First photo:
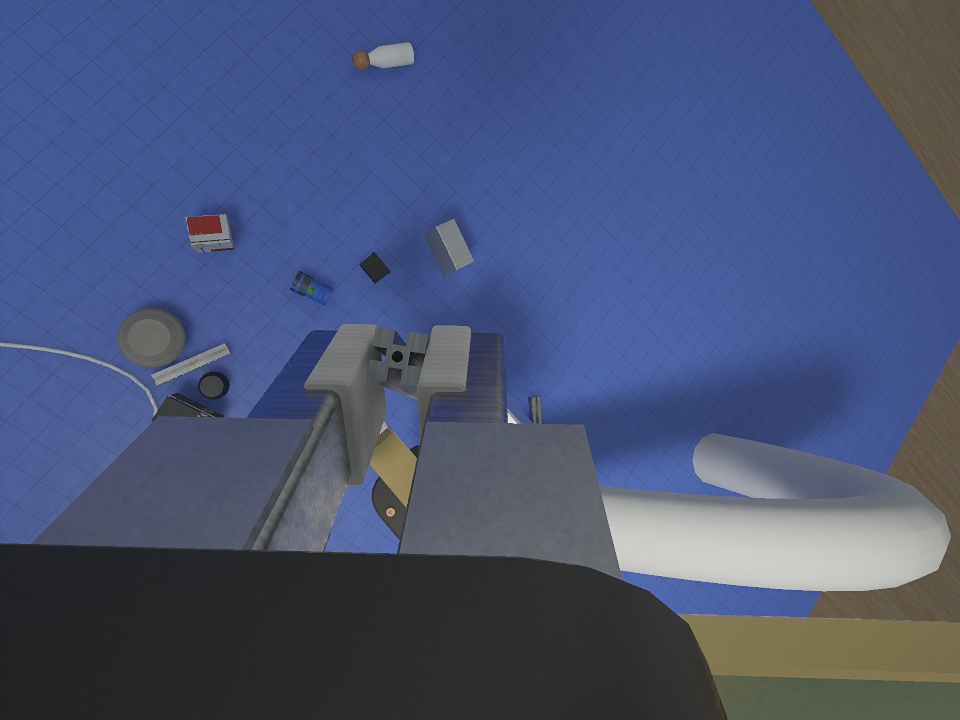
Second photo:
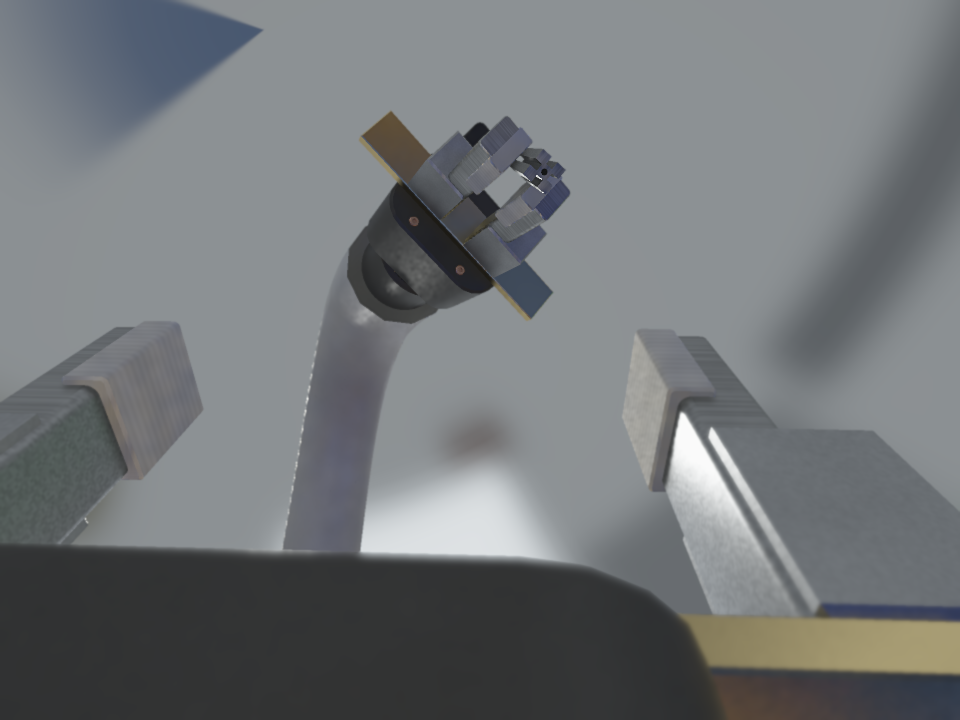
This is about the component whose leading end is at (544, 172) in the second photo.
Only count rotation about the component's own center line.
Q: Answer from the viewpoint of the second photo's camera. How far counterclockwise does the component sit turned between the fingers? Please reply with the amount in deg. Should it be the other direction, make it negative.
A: 7
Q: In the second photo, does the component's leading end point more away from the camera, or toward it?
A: toward
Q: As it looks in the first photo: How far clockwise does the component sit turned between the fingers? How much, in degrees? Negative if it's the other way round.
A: 7
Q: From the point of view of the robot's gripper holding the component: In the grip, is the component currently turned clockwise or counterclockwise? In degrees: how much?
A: 7° clockwise
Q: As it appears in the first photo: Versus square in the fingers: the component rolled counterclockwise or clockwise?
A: clockwise
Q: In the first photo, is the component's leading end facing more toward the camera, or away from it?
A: away
